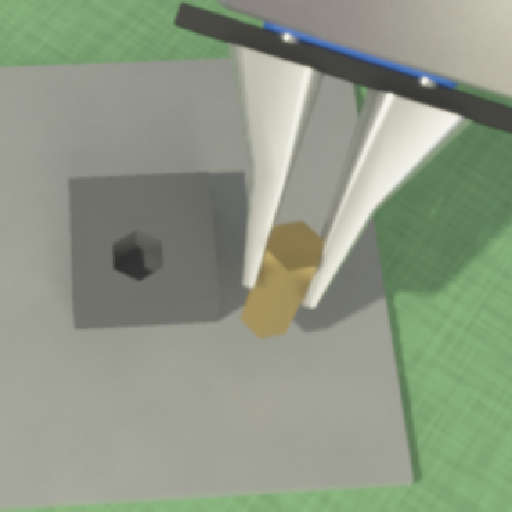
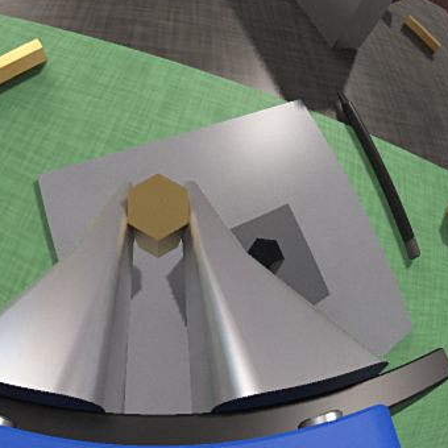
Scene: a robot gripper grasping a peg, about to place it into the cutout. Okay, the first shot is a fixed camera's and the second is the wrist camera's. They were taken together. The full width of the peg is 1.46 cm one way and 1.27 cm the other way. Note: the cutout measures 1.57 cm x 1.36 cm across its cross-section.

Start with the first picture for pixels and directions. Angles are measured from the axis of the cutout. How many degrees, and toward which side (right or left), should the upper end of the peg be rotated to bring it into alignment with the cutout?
6° to the left
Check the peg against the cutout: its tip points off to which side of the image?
Left
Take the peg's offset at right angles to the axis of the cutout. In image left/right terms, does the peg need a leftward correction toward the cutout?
Yes
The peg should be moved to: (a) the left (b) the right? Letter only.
a
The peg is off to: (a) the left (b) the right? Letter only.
b
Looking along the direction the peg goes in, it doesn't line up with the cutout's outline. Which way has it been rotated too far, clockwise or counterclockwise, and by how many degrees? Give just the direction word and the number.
clockwise 20
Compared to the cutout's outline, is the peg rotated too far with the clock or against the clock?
with
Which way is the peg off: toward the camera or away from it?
Toward the camera, 15.5 mm.
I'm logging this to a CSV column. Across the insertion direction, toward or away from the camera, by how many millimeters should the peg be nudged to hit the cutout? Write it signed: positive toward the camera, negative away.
-15.5
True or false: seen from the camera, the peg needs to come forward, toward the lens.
False
